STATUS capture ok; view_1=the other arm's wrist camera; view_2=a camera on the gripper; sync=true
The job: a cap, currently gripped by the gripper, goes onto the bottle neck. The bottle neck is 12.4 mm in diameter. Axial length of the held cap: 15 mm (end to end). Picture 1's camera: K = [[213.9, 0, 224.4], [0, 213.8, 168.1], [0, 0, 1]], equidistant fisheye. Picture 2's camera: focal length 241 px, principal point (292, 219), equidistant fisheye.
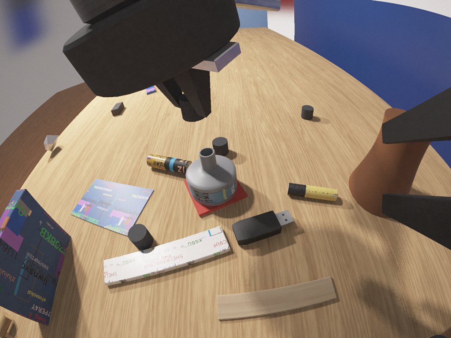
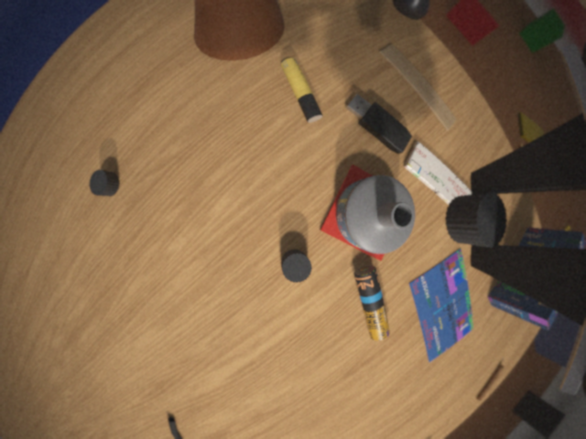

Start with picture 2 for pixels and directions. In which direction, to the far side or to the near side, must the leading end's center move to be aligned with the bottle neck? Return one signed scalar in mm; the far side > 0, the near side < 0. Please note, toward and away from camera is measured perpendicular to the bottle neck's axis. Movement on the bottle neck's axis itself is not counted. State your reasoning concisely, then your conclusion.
Picture 2: leading end at (461, 219), bottle neck at (402, 215)
Picture 1: leading end at (194, 115), bottle neck at (206, 152)
Let g be the gap along the axis, d the offset away from picture 2's camera, and s the offset downward in picture 2
s ≈ 0.1 mm
In picture 2 it looks 21.7 mm out along the axis: 0.53 g + 0.85 d = 21.7
In picture 1 it looks 25.7 mm out along the axis: 0.79 g - 0.37 d + 0.48 s = 25.7
Solving: g = 34.4 mm, d = 4.1 mm
=> -4.1
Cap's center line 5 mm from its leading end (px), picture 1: (193, 109)
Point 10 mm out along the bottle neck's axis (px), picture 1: (204, 141)
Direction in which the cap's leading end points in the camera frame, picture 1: [0.06, 0.72, 0.70]
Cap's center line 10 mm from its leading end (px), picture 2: (482, 219)
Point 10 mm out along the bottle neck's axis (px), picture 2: (414, 216)
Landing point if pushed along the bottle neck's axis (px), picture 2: (410, 216)
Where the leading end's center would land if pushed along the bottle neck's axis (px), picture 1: (202, 154)
